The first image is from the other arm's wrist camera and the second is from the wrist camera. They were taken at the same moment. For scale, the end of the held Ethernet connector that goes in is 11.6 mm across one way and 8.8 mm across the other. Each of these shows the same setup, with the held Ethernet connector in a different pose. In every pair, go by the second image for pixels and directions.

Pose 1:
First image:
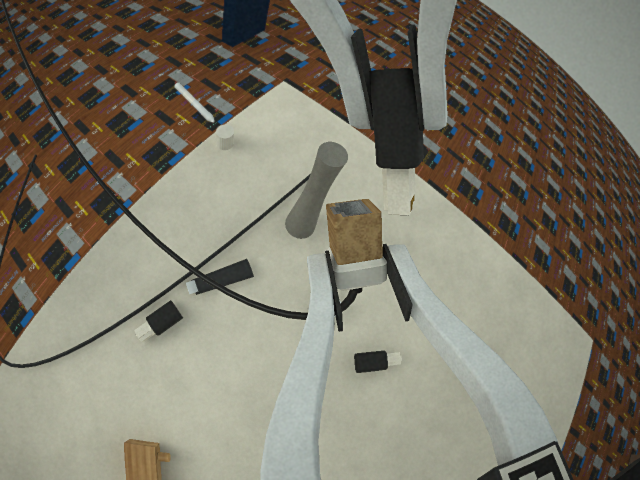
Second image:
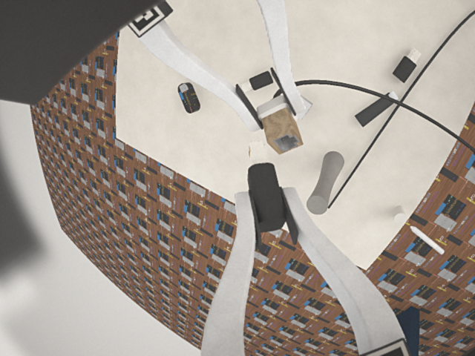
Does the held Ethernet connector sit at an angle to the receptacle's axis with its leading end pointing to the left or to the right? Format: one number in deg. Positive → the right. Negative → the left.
-1

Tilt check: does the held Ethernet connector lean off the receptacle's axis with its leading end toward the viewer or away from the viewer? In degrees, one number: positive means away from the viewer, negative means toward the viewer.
1

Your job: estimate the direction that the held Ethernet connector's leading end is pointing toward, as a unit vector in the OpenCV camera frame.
[-0.13, -0.87, 0.48]

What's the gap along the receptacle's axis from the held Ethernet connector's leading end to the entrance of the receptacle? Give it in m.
0.0003 m

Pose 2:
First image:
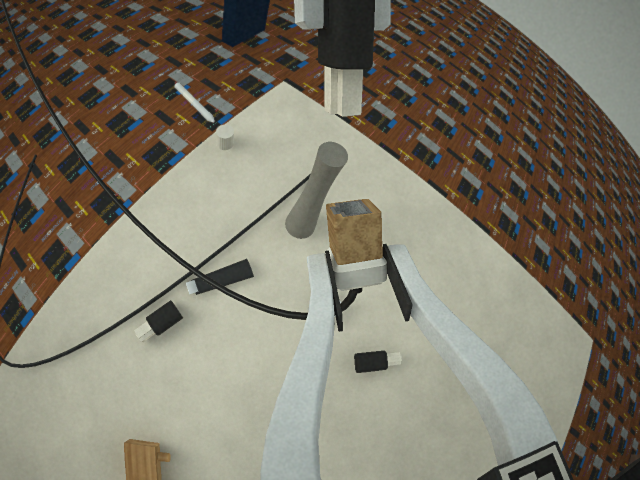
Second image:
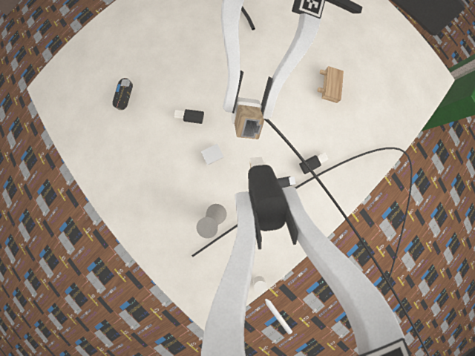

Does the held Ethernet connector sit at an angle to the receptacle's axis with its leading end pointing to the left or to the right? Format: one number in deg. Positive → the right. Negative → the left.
-3

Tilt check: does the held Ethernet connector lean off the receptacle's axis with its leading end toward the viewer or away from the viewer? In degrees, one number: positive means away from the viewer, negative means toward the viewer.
14

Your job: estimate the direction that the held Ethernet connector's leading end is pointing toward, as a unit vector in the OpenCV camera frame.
[-0.10, -0.51, 0.85]

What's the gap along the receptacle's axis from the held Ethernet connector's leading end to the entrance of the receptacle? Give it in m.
0.0314 m

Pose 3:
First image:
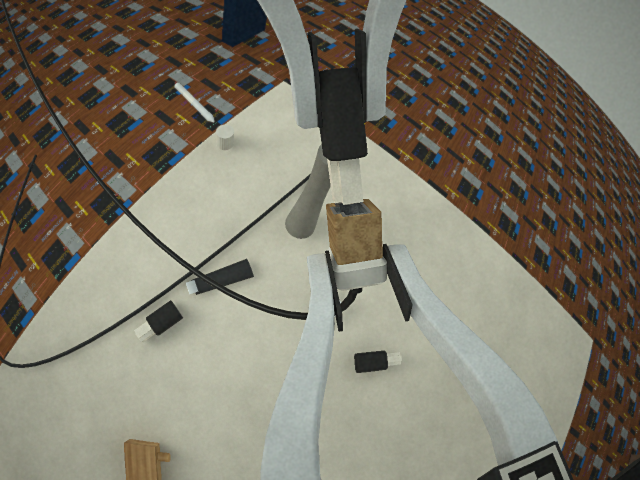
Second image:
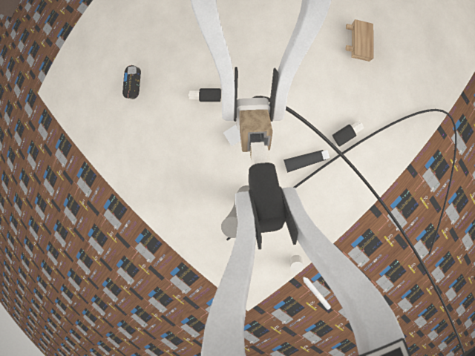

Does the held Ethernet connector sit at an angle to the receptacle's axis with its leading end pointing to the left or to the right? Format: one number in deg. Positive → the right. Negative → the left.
-2

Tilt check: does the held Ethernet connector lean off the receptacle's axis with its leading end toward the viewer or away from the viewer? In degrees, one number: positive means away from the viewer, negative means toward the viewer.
-2

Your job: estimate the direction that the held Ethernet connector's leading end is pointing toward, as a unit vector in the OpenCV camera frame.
[-0.10, -0.84, 0.53]

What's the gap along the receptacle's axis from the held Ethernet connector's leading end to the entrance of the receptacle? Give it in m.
0.0017 m

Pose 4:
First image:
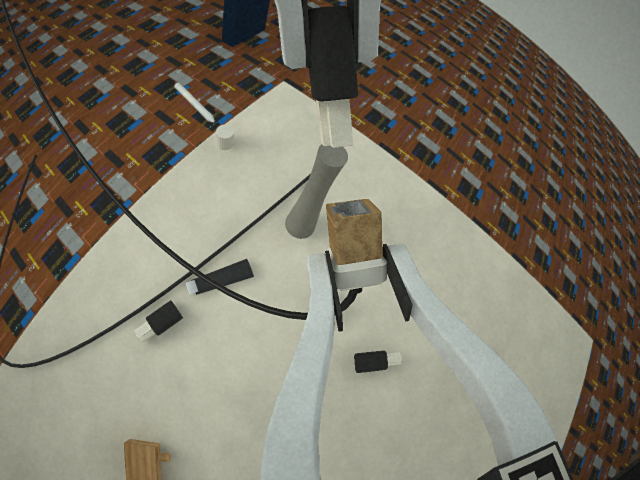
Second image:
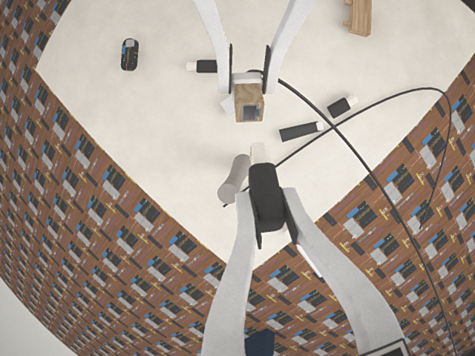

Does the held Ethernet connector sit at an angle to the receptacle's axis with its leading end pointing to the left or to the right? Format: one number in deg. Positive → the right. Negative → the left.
-3

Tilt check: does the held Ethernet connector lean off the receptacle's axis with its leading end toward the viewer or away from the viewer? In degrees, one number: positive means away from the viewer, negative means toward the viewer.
6

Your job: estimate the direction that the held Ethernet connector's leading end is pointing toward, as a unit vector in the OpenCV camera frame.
[-0.10, -0.84, 0.53]

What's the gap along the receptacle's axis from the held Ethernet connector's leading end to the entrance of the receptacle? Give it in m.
0.0212 m

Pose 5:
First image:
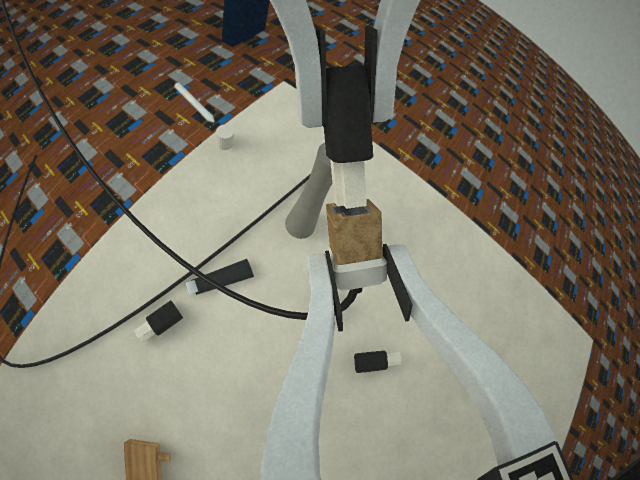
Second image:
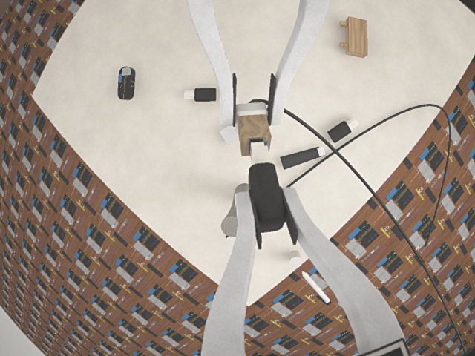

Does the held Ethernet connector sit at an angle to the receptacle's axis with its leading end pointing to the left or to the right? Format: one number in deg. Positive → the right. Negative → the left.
0

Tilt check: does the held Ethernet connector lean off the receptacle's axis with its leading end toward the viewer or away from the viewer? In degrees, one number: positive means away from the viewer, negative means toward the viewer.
0

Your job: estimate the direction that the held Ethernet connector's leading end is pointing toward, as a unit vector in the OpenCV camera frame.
[-0.10, -0.84, 0.53]

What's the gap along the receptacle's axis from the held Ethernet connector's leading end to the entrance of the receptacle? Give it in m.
0.0019 m

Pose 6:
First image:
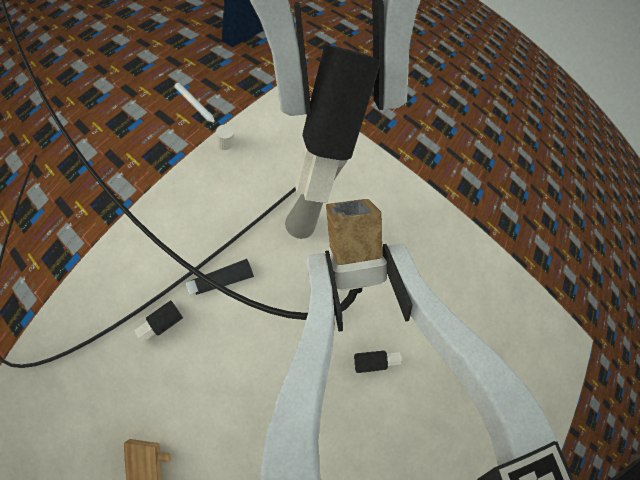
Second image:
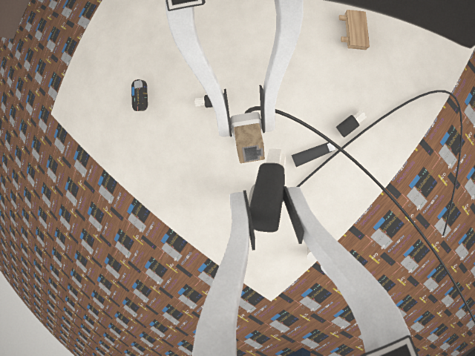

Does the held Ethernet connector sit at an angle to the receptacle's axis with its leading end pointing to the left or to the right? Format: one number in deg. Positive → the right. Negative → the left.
16

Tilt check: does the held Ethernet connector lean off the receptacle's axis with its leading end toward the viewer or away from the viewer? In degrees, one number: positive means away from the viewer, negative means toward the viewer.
16

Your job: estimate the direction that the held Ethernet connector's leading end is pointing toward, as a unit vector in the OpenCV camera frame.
[0.22, -0.70, 0.68]

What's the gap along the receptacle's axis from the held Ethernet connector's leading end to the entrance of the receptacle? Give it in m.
0.0084 m
